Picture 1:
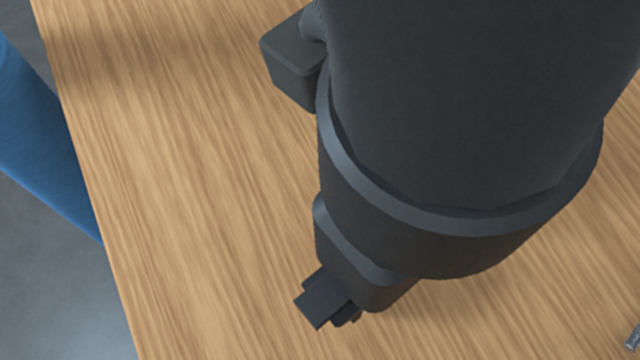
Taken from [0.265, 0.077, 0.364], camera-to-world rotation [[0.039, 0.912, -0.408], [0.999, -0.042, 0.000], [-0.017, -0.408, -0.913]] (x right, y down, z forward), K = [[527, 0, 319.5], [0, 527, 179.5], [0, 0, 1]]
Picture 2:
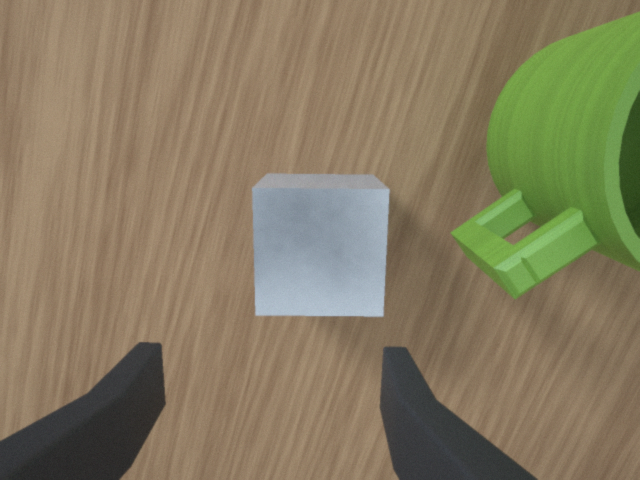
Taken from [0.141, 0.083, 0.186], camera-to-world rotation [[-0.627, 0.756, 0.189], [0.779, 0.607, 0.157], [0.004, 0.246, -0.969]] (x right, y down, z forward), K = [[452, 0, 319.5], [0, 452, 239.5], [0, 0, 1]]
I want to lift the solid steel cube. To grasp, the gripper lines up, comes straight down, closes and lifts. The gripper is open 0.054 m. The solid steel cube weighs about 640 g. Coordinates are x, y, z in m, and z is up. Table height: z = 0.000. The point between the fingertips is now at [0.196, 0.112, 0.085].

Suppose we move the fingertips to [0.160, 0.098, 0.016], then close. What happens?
It's held firmly, and lifts cleanly.

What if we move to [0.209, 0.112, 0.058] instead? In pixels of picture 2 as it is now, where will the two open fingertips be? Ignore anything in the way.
[168, 358] and [340, 361]

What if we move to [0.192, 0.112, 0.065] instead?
[194, 327] and [380, 330]

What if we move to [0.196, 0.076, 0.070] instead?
[72, 268] and [272, 272]
